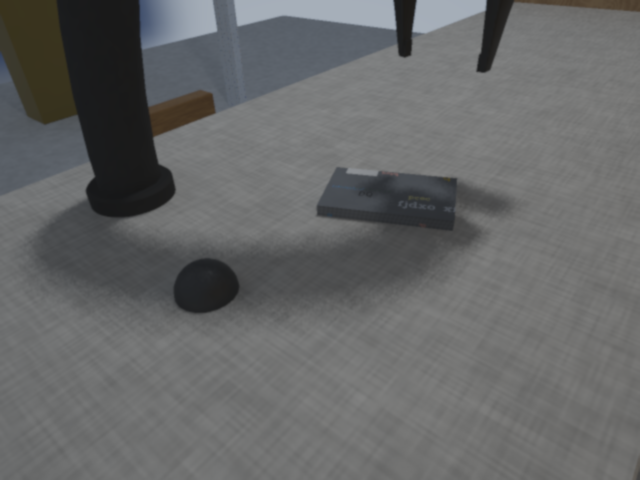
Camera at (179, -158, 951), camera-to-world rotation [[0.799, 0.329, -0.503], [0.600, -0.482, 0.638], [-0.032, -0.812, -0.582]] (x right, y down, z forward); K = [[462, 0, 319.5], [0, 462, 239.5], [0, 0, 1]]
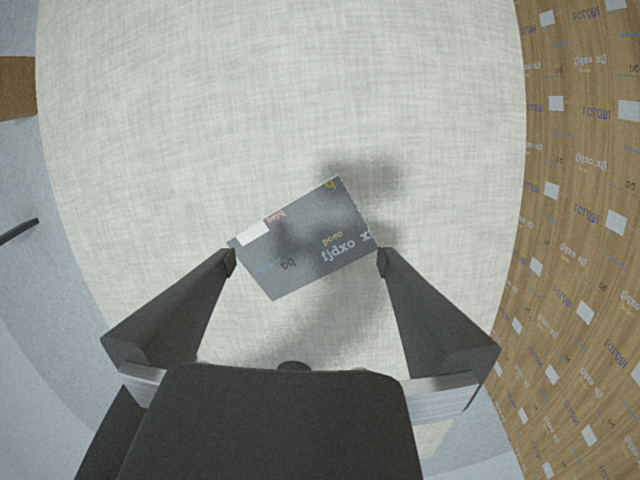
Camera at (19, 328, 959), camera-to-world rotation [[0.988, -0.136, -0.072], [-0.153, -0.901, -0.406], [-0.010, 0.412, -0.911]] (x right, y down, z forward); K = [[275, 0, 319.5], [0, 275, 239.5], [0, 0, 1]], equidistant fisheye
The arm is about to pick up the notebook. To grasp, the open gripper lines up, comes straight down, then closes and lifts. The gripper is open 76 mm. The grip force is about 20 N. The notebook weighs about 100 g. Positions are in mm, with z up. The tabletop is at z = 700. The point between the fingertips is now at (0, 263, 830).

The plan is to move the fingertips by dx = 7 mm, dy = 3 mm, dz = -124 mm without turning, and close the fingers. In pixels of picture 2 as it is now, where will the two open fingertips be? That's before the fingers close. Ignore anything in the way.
(279, 191) and (359, 190)

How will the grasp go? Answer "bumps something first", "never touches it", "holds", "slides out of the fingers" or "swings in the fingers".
slides out of the fingers

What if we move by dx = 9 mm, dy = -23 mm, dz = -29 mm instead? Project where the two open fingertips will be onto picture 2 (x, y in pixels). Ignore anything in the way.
(269, 264) and (384, 263)

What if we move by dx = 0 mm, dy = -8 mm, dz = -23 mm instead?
(249, 250) and (371, 249)

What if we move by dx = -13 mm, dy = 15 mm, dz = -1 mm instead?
(207, 234) and (349, 232)

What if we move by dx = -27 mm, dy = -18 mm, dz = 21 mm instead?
(191, 308) and (332, 313)

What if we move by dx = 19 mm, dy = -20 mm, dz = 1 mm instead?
(277, 283) and (411, 281)

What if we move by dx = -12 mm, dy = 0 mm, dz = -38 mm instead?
(235, 232) and (347, 230)

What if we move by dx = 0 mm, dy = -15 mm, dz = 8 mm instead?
(239, 286) and (380, 286)

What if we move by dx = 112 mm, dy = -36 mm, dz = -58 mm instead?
(411, 242) and (491, 241)
